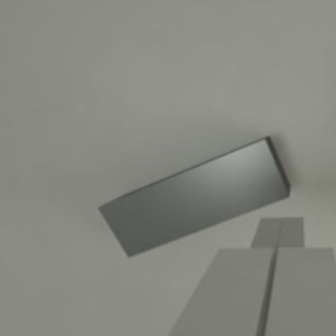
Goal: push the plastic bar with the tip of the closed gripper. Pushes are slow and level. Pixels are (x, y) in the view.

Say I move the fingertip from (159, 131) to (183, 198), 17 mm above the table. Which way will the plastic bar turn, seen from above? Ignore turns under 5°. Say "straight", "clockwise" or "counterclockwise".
counterclockwise

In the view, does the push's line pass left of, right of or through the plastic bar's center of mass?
Left of it

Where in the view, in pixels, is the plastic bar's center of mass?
(199, 196)

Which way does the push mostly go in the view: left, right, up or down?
down
